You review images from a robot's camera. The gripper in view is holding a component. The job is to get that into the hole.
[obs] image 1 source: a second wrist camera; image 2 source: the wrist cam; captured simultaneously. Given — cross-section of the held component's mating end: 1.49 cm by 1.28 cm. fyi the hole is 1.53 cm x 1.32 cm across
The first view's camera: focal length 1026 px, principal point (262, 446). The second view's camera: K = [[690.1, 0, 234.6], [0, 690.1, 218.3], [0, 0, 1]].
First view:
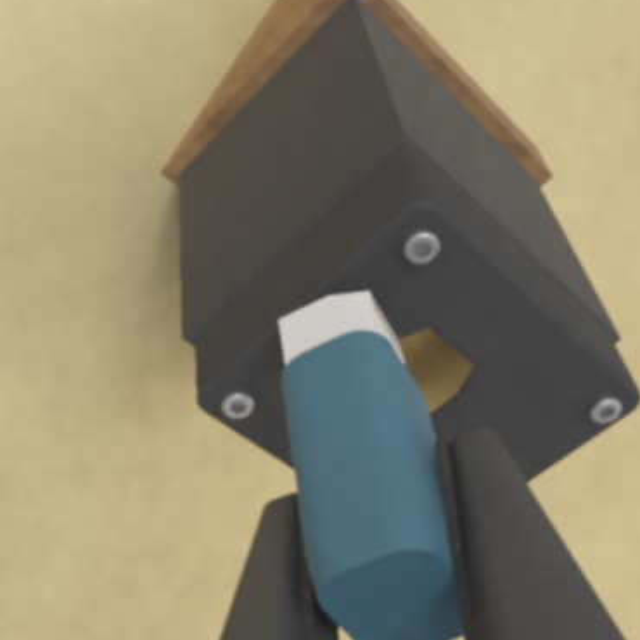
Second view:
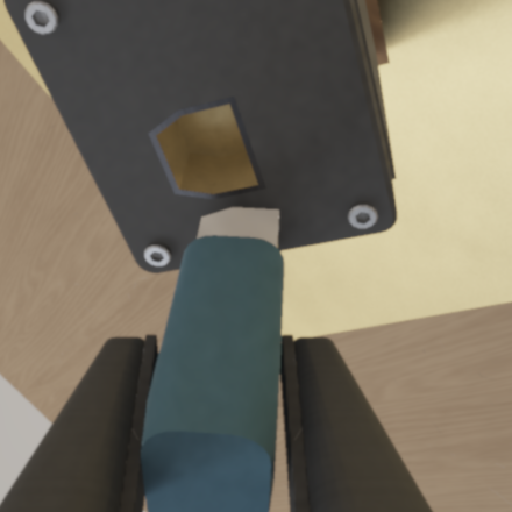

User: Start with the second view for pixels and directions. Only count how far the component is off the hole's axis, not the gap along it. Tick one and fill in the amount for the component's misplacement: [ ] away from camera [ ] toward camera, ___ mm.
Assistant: Away from camera, 14.1 mm
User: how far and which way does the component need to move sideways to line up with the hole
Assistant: 8.4 mm left
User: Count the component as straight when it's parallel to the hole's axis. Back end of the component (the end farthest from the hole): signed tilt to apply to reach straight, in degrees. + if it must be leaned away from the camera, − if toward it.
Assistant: 3°
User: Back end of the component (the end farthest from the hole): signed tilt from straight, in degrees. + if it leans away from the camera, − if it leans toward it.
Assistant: -3°
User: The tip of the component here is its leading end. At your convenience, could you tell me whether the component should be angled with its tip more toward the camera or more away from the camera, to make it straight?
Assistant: Toward
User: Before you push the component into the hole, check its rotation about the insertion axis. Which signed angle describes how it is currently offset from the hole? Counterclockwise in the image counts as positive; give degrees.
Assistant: -18°
